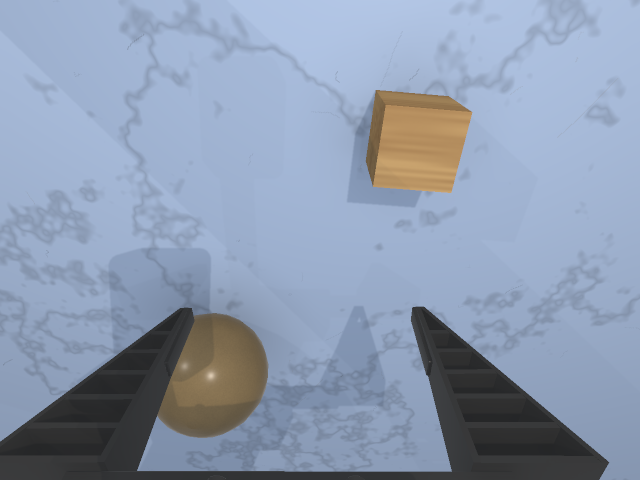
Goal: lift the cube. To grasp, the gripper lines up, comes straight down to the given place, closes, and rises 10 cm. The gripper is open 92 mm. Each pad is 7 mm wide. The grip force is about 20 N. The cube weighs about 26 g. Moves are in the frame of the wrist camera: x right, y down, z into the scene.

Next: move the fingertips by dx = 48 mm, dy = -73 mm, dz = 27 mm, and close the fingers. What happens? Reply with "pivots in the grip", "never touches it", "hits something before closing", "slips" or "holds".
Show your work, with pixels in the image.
Open fingertips: (308, 156) and (497, 154)
Their height above the table: 11 mm
Way in: clear.
The fingers overlap it by 25 mm from their tips.
Width at the pads: 35 mm
Once gripped, the pads press on it about 5° from head-on.
Weight: about 26 g
Center of mass: (412, 139), 10 mm horizontally from the middle of where it's gripped
The pads can hold that.
Answer: holds

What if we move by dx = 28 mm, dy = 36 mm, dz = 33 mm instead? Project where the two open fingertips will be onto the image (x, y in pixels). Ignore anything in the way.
(270, 373) and (452, 372)

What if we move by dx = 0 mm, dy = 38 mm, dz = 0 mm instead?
(193, 403) and (411, 402)

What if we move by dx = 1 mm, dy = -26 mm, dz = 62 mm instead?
(229, 249) and (388, 248)

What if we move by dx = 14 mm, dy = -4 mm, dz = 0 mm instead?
(226, 305) and (444, 304)

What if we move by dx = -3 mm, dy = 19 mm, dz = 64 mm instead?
(222, 326) and (380, 325)

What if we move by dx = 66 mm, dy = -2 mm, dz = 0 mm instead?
(348, 308) and (567, 307)

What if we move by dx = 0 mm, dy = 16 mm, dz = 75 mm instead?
(232, 316) and (383, 316)

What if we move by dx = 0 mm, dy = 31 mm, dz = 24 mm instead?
(209, 368) and (400, 367)
